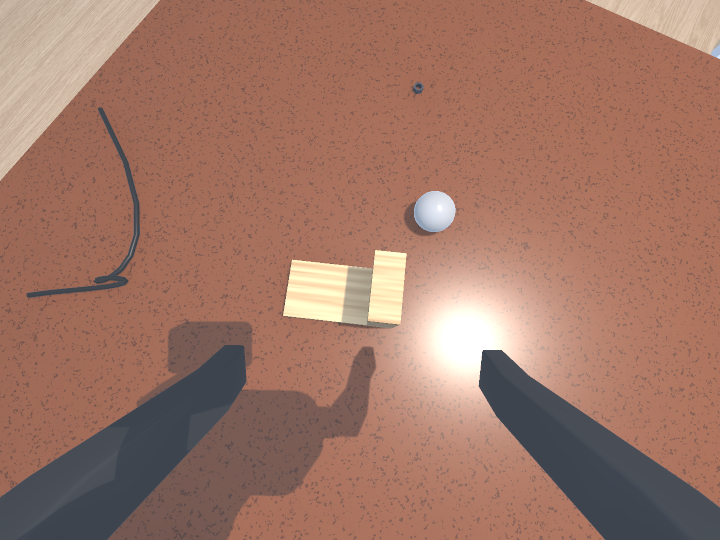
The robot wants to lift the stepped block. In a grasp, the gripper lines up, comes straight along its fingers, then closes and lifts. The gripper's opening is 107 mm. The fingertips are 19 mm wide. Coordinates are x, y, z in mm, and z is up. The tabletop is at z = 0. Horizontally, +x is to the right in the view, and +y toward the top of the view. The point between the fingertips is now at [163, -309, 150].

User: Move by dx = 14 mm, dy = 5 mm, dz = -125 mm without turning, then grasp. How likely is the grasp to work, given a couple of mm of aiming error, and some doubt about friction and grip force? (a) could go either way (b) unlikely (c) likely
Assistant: b
